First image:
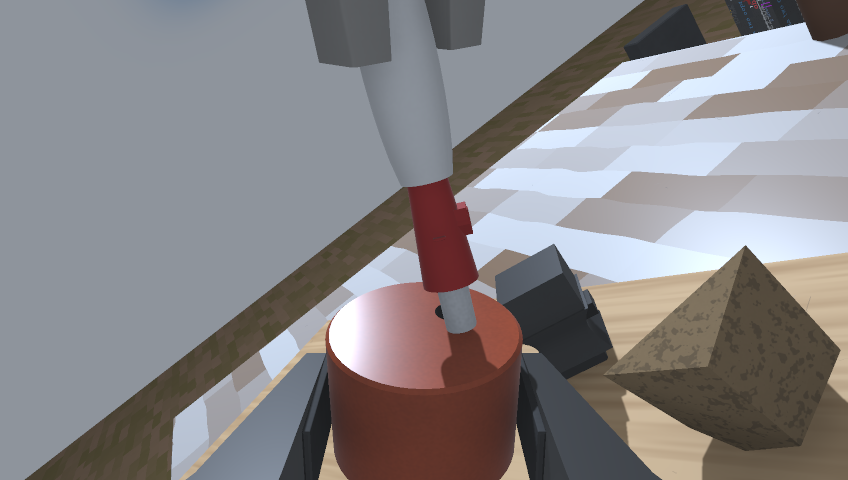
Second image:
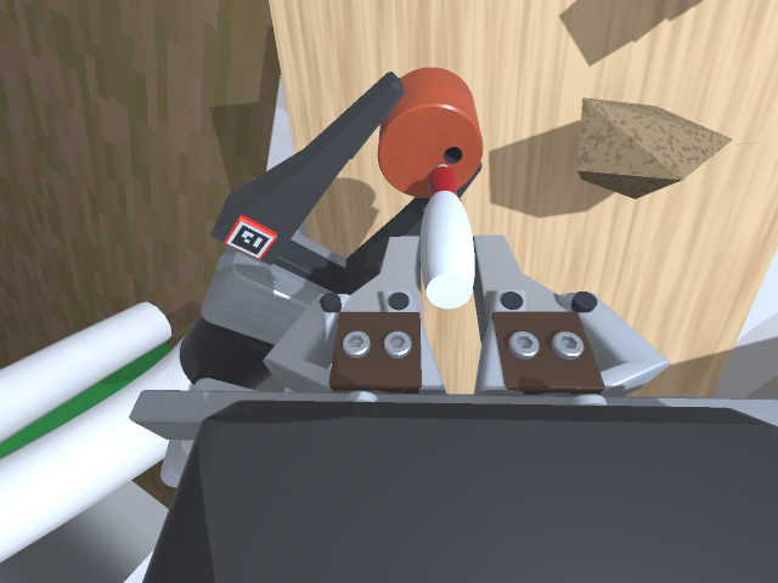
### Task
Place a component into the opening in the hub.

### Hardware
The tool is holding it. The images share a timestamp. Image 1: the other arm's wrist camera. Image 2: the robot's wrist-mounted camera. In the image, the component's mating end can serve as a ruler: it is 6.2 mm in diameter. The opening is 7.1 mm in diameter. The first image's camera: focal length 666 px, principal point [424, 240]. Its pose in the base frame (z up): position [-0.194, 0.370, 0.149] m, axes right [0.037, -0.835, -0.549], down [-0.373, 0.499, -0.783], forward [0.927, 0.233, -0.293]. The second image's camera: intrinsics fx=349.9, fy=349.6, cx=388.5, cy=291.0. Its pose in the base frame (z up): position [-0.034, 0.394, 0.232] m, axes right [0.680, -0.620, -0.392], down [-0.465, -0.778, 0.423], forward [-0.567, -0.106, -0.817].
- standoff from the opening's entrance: 0.0010 m
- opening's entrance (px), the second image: [452, 155]
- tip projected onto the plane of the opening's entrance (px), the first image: [461, 330]

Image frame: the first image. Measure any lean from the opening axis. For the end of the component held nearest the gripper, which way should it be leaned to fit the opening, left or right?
right
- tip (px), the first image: [461, 326]

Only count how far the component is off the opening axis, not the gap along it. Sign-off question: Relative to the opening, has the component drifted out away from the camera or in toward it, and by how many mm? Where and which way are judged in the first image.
In toward the camera, 7.1 mm

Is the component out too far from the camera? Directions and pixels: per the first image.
No

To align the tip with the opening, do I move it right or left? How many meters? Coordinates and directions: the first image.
0.0022 m left

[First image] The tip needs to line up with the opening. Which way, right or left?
left
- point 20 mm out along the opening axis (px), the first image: [453, 225]
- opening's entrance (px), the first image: [451, 311]

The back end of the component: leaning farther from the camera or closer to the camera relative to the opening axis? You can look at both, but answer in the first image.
farther
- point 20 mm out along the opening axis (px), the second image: [457, 189]
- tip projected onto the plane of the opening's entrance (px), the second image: [441, 170]
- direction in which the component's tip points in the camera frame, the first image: [0.23, 0.93, 0.27]
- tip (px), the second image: [441, 172]
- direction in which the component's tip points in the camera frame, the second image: [0.10, -0.62, 0.78]
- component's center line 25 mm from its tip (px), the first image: [433, 208]

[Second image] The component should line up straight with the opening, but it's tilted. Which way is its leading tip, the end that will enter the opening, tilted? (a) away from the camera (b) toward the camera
a

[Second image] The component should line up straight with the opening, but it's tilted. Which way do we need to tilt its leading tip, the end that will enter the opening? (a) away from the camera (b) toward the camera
b
